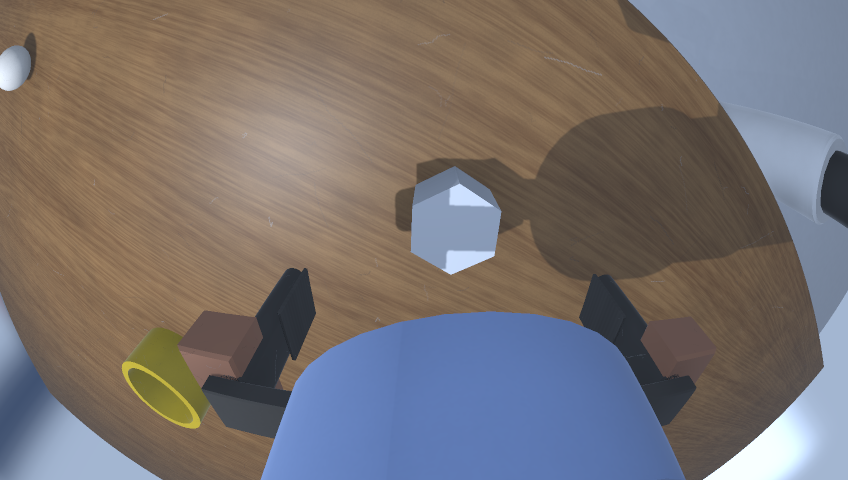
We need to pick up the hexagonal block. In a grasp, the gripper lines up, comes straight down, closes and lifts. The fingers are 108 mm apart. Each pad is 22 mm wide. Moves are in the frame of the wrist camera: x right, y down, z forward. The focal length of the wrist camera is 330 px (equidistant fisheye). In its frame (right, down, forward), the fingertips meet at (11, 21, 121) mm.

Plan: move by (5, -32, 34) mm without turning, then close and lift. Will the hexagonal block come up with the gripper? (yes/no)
yes

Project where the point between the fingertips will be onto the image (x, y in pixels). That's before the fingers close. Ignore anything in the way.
(457, 218)
